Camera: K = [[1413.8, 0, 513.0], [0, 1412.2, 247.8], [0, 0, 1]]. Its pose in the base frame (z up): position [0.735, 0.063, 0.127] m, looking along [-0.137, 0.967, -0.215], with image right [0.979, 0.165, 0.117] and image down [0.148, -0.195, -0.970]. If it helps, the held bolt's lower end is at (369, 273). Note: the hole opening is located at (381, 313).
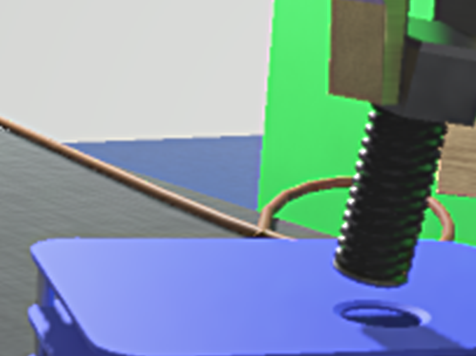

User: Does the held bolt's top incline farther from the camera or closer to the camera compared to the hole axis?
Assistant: closer
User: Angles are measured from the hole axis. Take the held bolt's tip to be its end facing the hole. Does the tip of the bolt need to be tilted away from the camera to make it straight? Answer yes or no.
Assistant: no
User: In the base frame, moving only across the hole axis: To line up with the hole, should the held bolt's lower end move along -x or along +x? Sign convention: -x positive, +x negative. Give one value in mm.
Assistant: -3.9
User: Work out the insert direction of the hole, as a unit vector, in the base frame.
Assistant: [0.00, 0.00, -1.00]
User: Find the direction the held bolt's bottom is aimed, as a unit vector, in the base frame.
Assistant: [-0.16, 0.06, -0.98]
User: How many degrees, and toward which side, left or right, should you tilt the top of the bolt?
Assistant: 8 degrees, left
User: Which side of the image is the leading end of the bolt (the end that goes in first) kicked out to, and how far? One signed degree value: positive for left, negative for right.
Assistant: 8°
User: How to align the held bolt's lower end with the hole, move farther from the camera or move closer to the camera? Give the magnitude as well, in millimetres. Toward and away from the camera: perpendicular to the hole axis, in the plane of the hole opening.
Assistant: closer, 0.6 mm
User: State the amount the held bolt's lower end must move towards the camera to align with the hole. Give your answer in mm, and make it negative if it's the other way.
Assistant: 0.6
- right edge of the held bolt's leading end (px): (405, 281)
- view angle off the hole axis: 74 degrees
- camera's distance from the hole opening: 35.0 cm
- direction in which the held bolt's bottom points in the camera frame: [-0.26, 0.92, 0.30]
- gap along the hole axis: 9.7 mm
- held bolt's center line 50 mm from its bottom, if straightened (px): (389, 70)
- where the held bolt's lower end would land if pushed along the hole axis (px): (366, 311)
